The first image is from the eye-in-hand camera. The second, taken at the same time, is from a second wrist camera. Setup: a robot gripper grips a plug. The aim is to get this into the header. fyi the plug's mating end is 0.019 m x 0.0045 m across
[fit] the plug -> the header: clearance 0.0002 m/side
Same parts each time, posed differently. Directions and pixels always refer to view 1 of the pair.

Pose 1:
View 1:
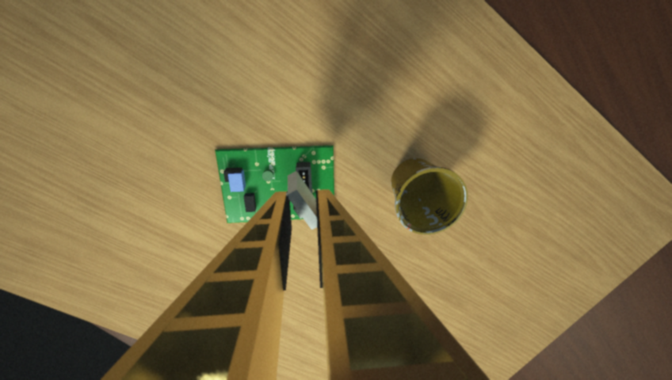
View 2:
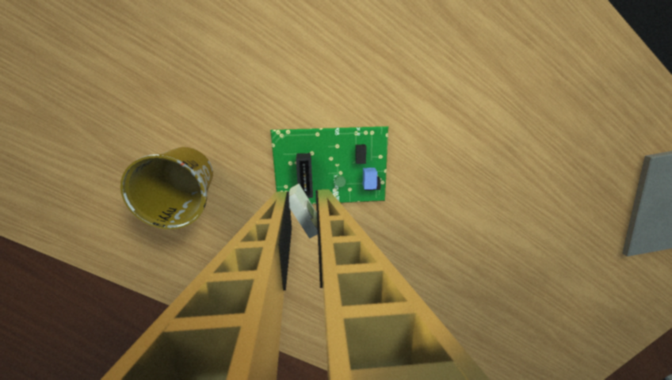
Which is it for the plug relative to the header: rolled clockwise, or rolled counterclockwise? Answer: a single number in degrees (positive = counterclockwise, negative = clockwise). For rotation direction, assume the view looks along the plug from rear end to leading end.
28
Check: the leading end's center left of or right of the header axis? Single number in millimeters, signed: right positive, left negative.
-0.7
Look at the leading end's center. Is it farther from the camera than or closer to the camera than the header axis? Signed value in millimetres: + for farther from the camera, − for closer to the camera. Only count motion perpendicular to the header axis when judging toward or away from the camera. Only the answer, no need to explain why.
-6.1
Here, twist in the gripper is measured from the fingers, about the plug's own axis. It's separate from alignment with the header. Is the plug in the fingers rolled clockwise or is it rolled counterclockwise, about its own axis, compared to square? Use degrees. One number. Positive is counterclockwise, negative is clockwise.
28

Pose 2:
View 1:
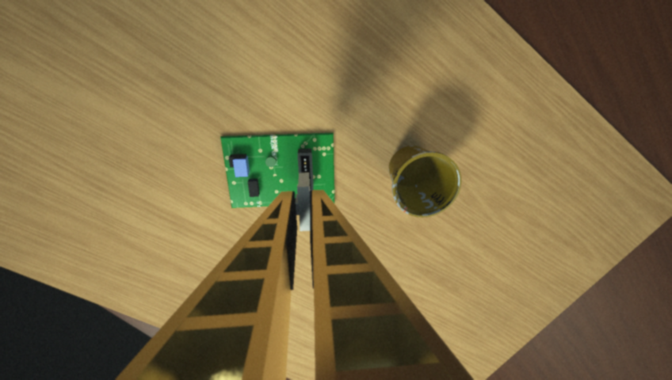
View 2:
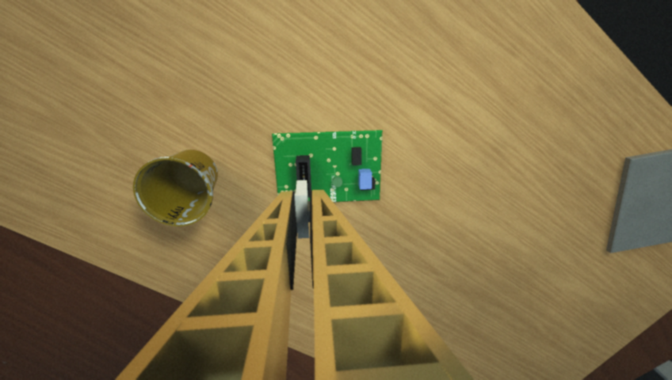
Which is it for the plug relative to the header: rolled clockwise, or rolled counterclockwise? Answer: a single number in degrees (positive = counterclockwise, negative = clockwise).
0
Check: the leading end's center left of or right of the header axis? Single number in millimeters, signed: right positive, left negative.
0.0
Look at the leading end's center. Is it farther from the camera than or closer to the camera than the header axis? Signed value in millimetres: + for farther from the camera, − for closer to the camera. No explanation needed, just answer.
0.0
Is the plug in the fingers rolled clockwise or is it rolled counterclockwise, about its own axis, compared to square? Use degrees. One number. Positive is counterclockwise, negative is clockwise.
0

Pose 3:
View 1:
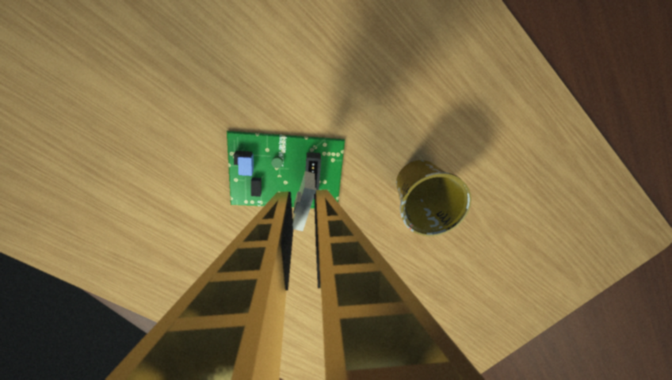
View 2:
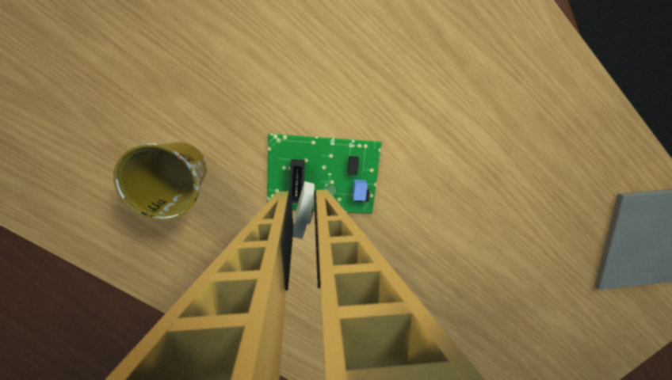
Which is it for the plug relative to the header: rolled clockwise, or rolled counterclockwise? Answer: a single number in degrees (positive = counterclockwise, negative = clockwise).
-13
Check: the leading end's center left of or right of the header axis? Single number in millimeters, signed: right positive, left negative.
-4.0
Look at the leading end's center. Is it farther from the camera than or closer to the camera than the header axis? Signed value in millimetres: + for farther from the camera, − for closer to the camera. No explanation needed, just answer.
-2.2
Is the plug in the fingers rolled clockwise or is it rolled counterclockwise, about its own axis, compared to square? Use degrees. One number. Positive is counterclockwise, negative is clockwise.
-19

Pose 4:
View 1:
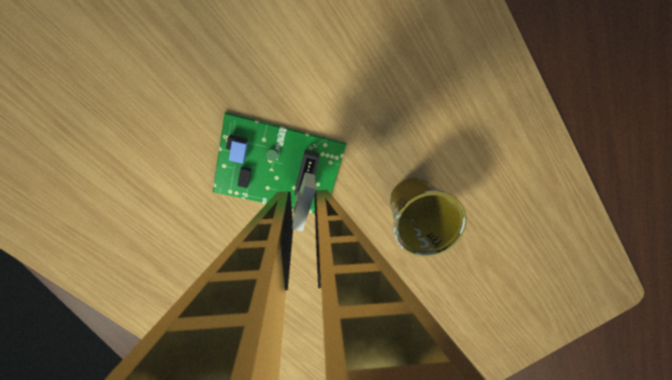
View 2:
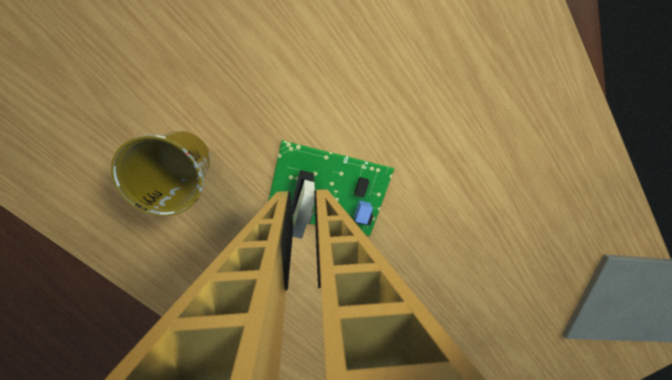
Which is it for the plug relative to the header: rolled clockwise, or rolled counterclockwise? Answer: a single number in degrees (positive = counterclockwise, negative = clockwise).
-3
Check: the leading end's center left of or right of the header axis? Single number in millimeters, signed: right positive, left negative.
-1.0
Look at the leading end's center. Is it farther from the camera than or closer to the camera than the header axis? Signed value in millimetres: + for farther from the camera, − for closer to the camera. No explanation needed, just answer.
3.6
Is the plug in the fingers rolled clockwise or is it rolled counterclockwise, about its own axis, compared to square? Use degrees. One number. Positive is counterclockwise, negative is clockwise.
-19

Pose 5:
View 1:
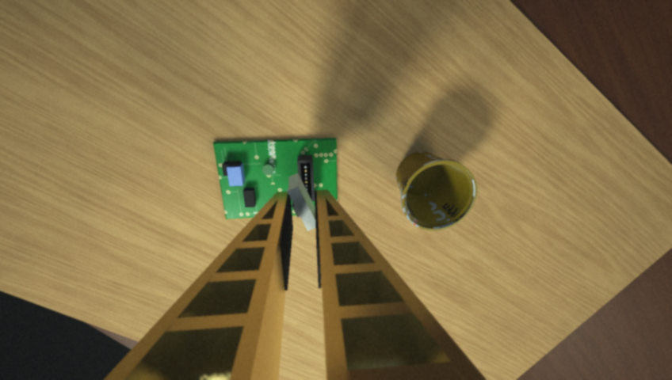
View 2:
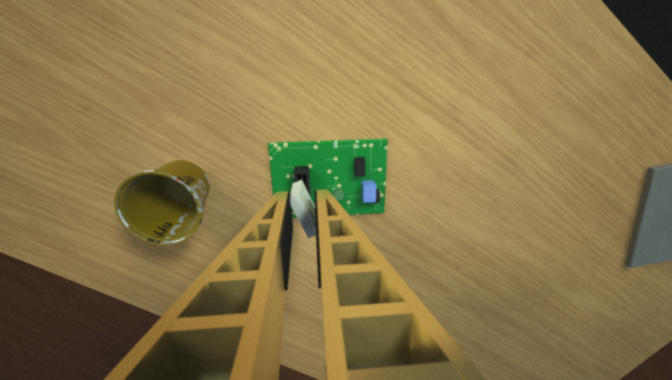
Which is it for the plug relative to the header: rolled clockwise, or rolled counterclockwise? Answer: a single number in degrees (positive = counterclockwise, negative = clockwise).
21
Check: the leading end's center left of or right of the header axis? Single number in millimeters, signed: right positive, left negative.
-1.7
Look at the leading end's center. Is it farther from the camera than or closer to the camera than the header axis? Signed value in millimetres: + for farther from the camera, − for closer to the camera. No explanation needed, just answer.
1.3
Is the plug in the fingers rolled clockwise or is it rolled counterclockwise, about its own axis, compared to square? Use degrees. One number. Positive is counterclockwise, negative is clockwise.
21

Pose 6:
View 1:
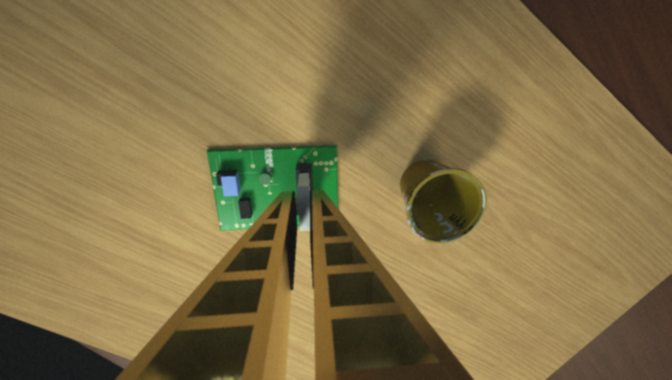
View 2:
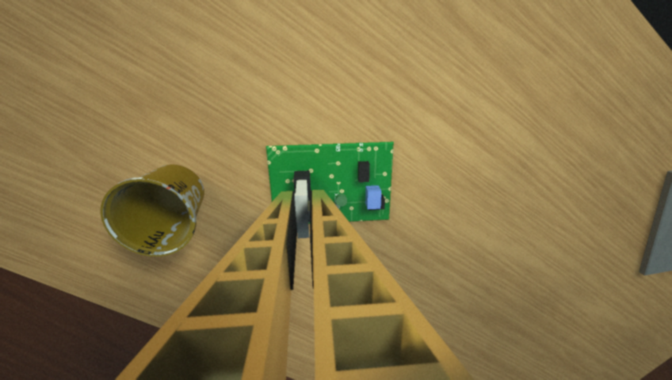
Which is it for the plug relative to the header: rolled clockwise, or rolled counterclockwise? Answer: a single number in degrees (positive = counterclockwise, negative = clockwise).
0
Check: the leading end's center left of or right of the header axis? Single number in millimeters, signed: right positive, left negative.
0.0
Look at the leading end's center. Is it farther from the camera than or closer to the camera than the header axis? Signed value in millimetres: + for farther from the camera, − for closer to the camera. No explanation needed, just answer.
0.2
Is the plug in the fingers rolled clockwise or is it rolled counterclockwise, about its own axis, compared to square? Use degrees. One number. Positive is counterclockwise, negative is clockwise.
0
